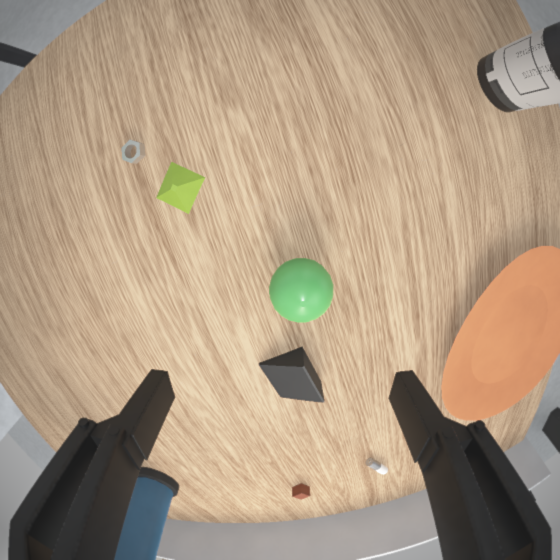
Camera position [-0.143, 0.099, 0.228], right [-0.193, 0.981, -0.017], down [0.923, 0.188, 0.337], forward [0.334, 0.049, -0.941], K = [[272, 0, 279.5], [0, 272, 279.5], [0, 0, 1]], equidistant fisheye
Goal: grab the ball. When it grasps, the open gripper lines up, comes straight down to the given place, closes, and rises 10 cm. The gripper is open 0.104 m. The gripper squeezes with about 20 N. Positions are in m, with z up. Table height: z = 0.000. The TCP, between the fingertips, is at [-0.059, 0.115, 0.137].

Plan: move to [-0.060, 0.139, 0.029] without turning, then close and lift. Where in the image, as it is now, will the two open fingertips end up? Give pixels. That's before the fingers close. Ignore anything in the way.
[248, 301] and [374, 301]

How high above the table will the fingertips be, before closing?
0.029 m

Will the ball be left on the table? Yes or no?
No

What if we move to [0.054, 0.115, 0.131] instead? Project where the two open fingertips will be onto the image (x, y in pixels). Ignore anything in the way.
[184, 479] and [322, 487]

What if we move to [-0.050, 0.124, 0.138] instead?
[190, 403] and [400, 401]
